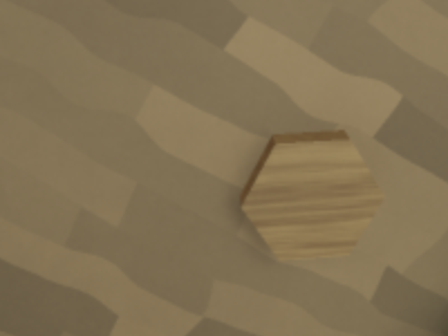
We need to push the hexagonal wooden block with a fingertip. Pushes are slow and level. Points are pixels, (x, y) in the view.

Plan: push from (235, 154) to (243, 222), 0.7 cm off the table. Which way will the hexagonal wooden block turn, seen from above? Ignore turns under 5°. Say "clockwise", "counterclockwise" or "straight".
counterclockwise
